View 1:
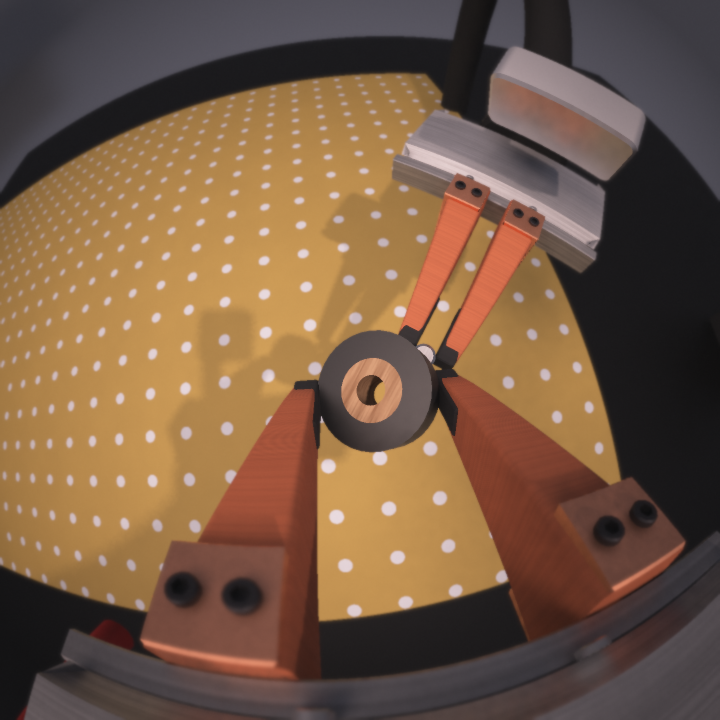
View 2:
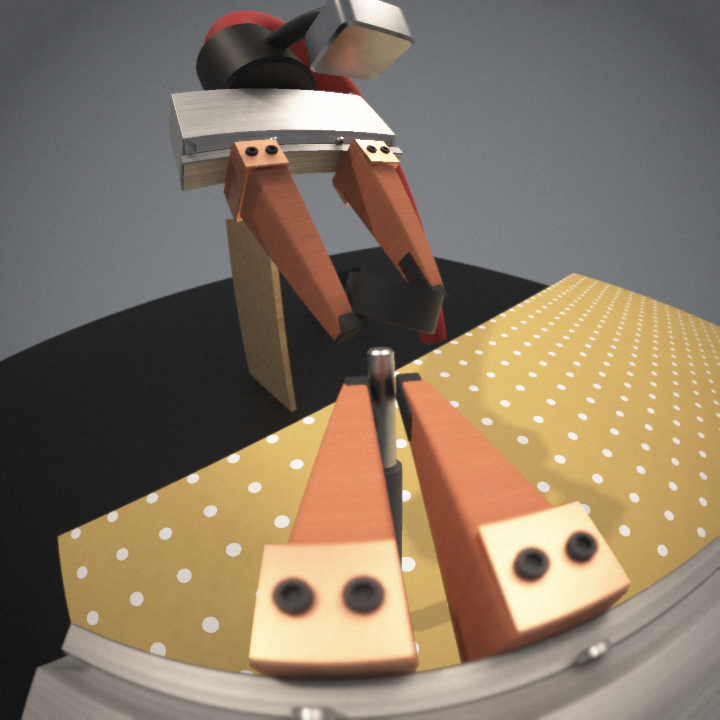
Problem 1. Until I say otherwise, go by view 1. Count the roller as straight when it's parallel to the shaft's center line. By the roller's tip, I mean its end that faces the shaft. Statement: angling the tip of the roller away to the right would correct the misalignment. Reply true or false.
false
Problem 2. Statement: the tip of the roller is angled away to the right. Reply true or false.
true
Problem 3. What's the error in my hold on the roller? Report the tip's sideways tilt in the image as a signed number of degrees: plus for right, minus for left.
15°
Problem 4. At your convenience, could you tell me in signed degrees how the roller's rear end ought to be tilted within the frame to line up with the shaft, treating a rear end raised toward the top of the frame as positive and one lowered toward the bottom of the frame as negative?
-6°
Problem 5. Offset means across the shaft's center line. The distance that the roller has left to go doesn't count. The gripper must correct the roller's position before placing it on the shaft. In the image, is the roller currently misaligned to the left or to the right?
To the left
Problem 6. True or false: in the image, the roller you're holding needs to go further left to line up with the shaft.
False
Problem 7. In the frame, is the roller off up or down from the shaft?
down
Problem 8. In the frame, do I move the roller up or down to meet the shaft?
up
